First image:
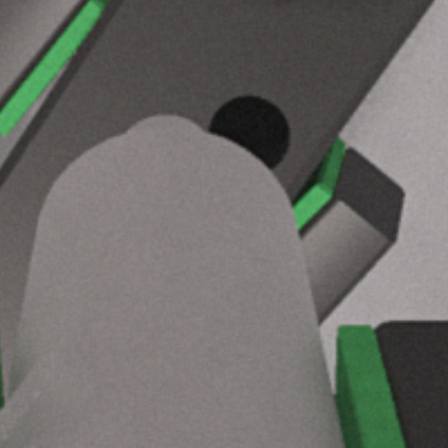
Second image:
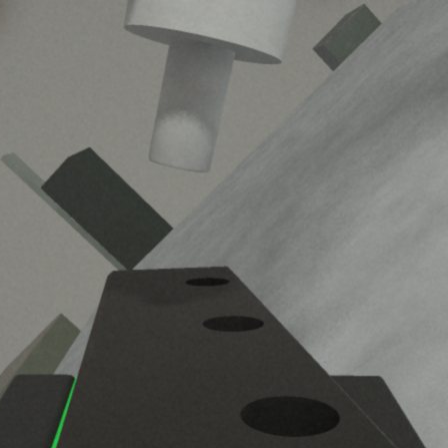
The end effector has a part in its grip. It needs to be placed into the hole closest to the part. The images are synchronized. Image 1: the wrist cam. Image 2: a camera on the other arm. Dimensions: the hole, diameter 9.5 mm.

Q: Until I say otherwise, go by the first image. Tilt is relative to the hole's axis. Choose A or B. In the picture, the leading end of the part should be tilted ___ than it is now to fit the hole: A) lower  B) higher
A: A

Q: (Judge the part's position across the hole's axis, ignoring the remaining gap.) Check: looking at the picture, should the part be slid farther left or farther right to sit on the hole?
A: Farther right

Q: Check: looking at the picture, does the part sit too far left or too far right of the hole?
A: Too far left

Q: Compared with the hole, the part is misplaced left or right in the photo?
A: Left

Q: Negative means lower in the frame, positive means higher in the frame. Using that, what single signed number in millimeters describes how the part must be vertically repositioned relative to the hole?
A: -3.6 mm

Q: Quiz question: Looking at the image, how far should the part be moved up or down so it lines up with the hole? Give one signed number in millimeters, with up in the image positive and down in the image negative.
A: -3.6 mm

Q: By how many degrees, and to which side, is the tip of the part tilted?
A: 7° to the left
